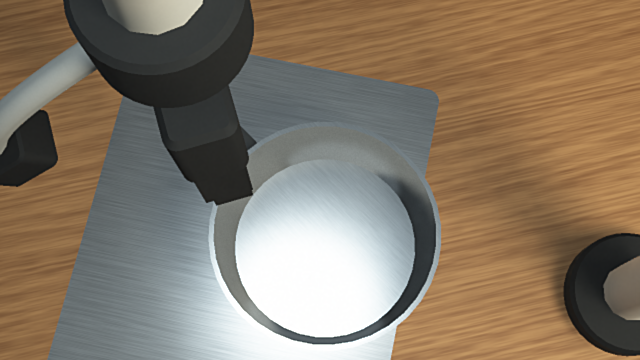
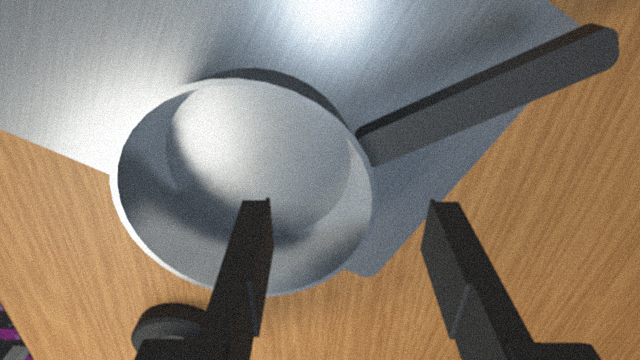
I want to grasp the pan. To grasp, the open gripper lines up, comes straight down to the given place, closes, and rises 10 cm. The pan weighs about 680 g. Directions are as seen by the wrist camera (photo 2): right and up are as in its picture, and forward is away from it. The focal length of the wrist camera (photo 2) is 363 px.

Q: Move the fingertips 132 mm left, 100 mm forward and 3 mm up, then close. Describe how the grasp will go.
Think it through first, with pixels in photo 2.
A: Open fingertips: (86, 200) and (173, 200)
Their height above the table: 51 mm
Way in: clear.
The fingers overlap it by 6 mm from their tips.
Width at the pads: 4 mm
Once gripped, the pads press on it about 5° from head-on.
Weight: about 680 g
Center of mass: (265, 173), 87 mm horizontally from the middle of where it's gripped
That's more twist than the pads can resist.
Answer: It swings in the fingers, since they grip too far from its center of mass.
